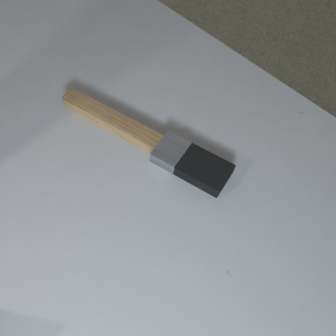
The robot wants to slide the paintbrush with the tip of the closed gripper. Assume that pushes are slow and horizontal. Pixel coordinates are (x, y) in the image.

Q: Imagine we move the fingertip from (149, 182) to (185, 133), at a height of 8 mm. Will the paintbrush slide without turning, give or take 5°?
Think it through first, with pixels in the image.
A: In the image, it goes mostly up.
The center of mass is at (151, 141).
The push's line passes right of the center of mass.
Pushing up, right of the center of mass, turns it counterclockwise.
Answer: No
